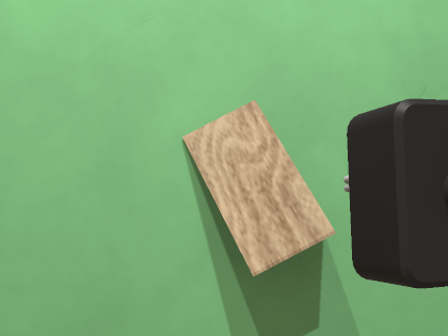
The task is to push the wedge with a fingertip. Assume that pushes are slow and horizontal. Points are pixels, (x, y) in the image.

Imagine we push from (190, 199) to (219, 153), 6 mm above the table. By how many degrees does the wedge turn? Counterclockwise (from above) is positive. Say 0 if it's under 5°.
-25
